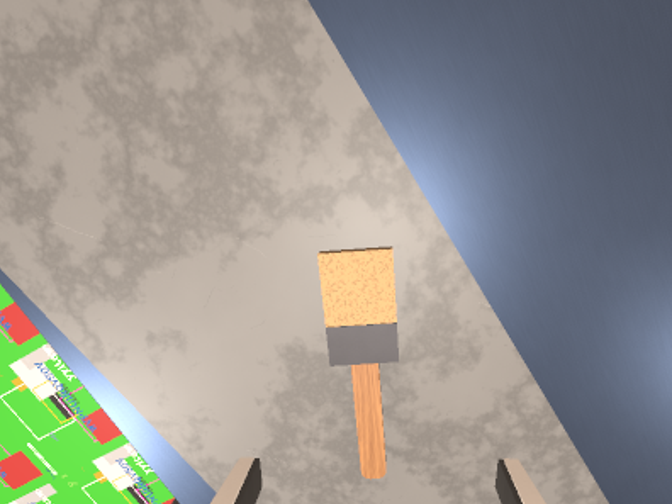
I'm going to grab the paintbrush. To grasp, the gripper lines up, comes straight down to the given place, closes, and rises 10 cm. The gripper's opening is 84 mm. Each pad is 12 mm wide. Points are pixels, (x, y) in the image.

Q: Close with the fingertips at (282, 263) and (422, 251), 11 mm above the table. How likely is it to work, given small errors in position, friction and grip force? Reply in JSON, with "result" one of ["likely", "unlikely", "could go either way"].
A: {"result": "could go either way"}
